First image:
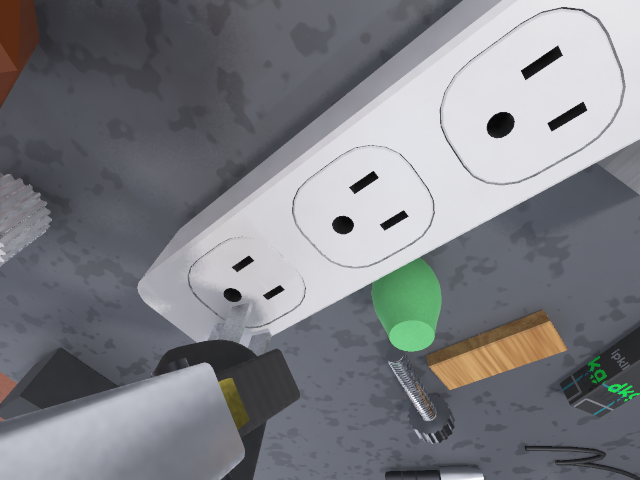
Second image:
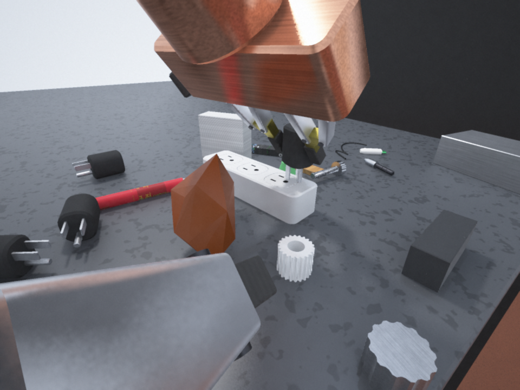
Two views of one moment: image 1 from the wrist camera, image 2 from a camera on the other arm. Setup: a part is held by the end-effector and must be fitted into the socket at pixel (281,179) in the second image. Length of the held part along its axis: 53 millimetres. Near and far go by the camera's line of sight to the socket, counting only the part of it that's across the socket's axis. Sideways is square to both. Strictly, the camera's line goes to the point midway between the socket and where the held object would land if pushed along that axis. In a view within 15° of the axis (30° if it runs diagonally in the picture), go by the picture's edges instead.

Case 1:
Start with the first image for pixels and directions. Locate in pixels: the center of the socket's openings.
(246, 286)
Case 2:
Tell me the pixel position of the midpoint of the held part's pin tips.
(238, 323)
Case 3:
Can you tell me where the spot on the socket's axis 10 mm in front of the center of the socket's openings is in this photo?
(236, 310)
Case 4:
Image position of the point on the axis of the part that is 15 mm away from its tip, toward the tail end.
(222, 363)
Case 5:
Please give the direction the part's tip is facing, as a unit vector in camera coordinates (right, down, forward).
[0.11, -0.55, 0.83]
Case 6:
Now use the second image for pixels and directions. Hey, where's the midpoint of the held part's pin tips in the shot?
(295, 179)
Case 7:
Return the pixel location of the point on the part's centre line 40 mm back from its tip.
(299, 140)
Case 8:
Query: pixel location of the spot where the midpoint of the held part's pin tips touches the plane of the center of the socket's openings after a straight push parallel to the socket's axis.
(295, 180)
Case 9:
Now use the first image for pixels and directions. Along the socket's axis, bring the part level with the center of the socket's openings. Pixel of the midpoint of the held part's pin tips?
(239, 320)
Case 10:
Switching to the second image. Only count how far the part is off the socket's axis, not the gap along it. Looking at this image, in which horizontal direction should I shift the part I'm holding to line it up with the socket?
To the left.
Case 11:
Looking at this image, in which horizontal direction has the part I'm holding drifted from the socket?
To the right.
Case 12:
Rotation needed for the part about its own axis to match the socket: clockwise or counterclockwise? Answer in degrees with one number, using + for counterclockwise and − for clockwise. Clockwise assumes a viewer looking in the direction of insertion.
+17
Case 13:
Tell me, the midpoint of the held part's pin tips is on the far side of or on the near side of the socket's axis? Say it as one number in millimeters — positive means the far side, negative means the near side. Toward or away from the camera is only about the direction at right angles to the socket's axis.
-0.4
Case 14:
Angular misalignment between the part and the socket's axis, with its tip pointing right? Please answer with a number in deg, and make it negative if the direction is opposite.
-1
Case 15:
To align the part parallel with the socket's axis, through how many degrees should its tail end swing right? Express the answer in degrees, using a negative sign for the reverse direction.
-1
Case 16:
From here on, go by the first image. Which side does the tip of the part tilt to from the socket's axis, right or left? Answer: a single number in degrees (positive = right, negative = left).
+1
